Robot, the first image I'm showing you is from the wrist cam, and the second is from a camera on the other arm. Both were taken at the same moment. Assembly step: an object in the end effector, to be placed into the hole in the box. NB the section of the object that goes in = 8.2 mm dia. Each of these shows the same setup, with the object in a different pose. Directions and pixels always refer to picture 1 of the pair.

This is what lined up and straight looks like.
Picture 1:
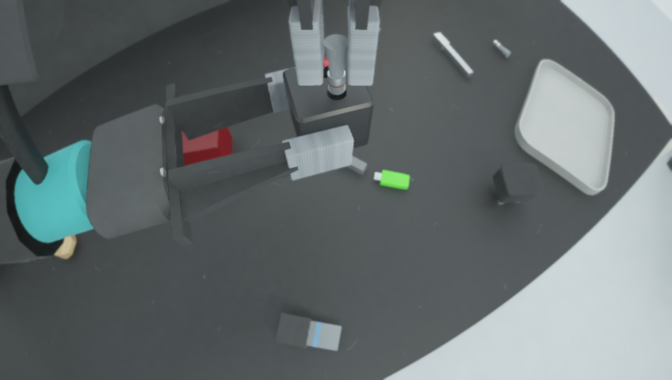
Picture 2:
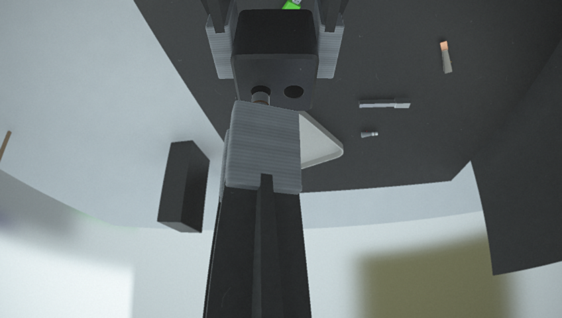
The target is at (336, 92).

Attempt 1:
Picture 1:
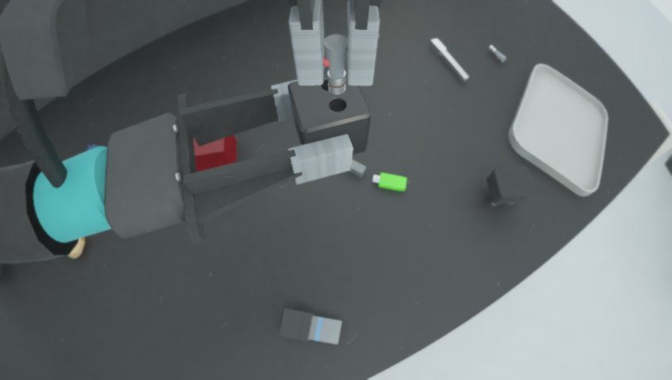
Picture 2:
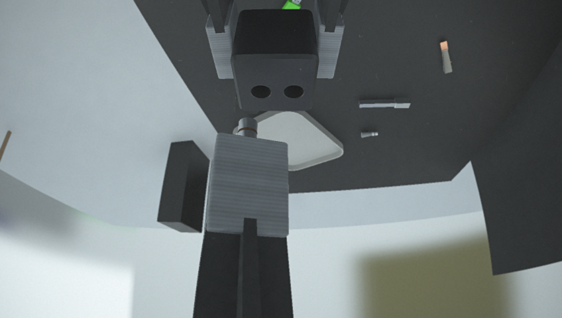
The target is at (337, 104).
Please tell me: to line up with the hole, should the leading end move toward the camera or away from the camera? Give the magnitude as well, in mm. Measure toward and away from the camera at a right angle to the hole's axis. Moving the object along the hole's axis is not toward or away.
Away, 4.8 mm

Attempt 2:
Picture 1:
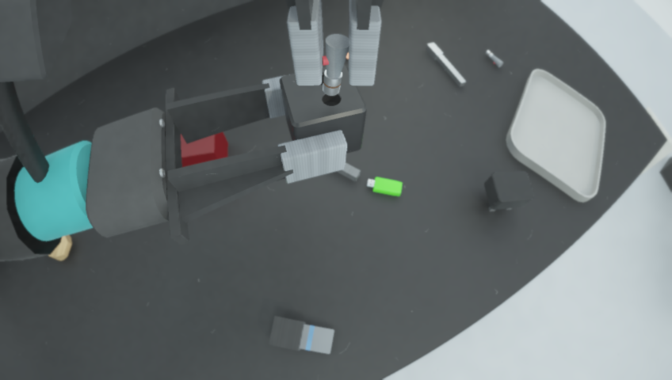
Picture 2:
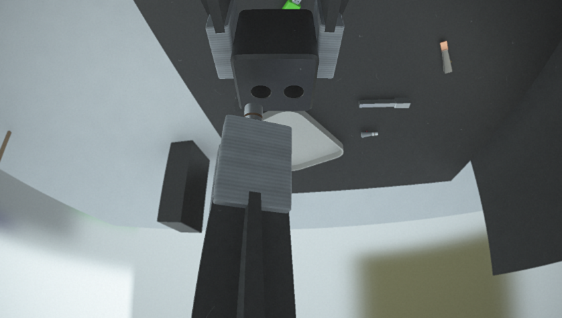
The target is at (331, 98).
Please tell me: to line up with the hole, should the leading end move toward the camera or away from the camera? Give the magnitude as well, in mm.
Away, 2.9 mm

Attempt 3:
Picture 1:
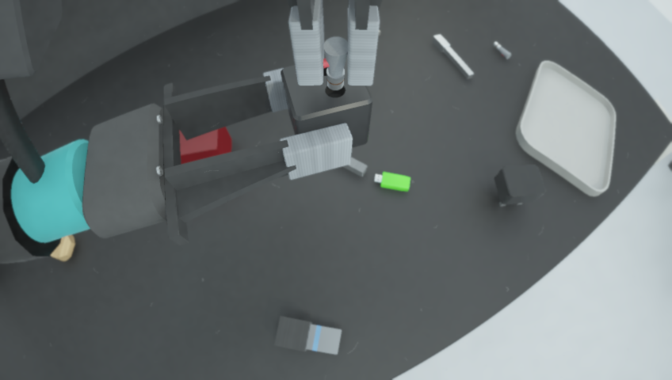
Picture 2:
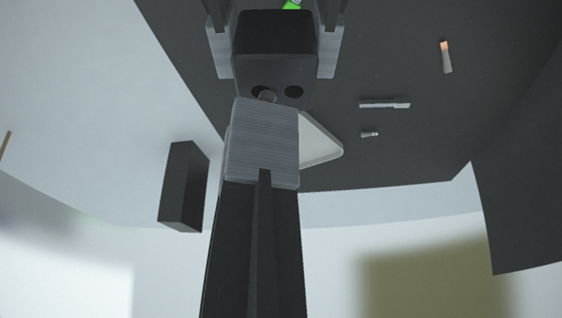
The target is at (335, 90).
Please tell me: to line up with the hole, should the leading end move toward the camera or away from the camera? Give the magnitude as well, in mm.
Toward, 3.5 mm

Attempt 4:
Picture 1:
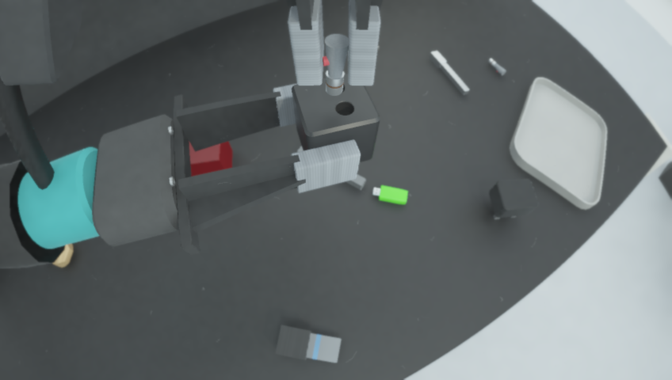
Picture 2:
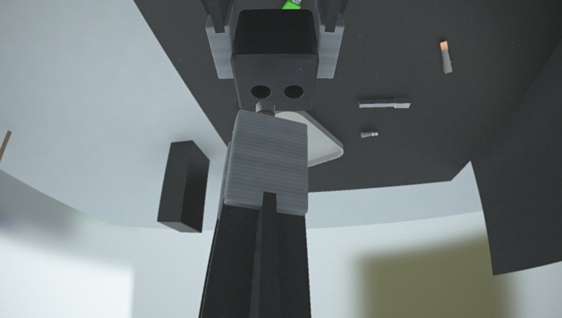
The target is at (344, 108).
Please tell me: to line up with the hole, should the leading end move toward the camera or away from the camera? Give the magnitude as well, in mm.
Toward, 1.0 mm
